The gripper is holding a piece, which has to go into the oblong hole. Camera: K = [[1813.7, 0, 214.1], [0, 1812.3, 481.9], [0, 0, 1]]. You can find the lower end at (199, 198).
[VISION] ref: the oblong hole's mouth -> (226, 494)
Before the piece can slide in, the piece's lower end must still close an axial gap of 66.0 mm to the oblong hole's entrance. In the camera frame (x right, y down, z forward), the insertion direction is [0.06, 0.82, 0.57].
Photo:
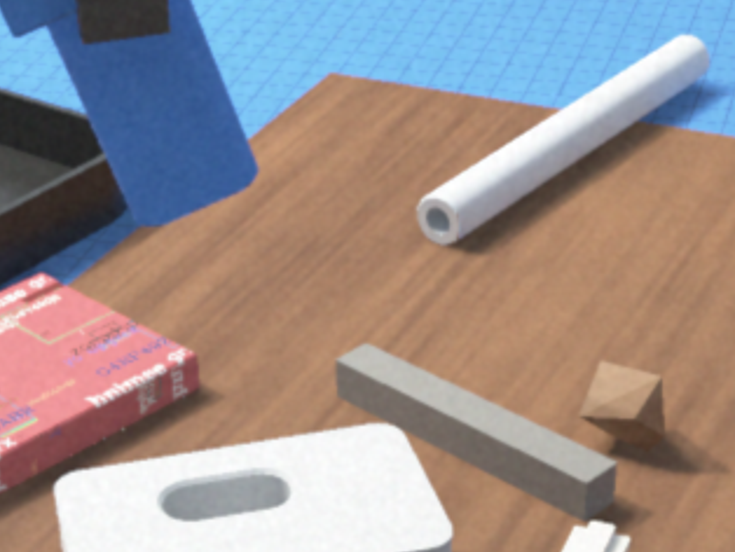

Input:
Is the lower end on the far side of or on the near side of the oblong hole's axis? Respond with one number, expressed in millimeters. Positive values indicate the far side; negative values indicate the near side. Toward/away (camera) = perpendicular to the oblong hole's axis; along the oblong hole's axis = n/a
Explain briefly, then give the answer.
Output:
Lower end at (199, 198), oblong hole at (226, 494)
Gap along the axis ≈ 66.0 mm
Pushed straight in, it lands at (220, 494)
Its miss has a component of 0.0 px to the near side
Scale that way ≈ 2.86 px/mm
Offset = 0.0 / 2.86 = 0.0 mm
Final answer: 0.0
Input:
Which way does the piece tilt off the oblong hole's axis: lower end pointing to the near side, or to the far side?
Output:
far side
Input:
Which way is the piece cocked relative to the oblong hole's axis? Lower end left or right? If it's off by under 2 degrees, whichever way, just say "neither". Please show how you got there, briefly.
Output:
Lower end at (199, 198)
30 mm back along its center line: (136, 54)
If it were straight, that would be at (187, 40)
The difference has a component of 51.3 px left
At about 5.82 px/mm, that's 51.3 / 5.82 = 8.8 mm
Its top leans asin(8.8 / 30) = 17° that way, so its lower end points right
Final answer: right
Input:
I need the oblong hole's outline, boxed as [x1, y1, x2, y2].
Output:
[161, 470, 291, 518]
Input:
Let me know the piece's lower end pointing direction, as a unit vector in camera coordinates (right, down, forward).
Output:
[0.35, 0.73, 0.58]
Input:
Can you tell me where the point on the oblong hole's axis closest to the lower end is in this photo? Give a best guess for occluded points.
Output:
(205, 198)
